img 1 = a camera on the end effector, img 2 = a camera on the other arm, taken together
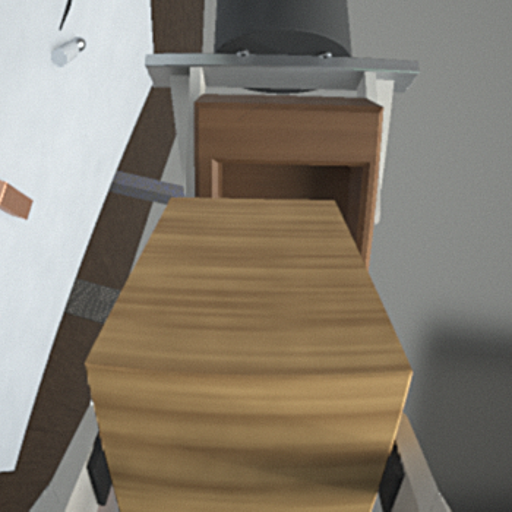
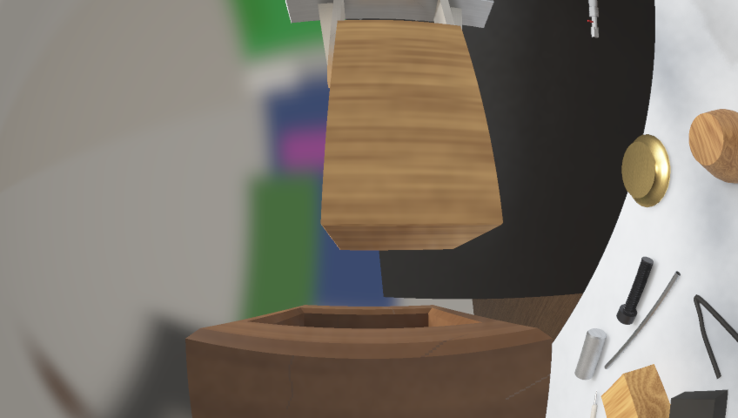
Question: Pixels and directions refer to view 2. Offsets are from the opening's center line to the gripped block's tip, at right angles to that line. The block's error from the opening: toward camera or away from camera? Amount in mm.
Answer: Away from camera, 3.3 mm.
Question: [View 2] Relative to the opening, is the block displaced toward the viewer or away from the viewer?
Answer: Away from the viewer
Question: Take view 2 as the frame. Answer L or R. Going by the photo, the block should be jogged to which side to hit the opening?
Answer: L
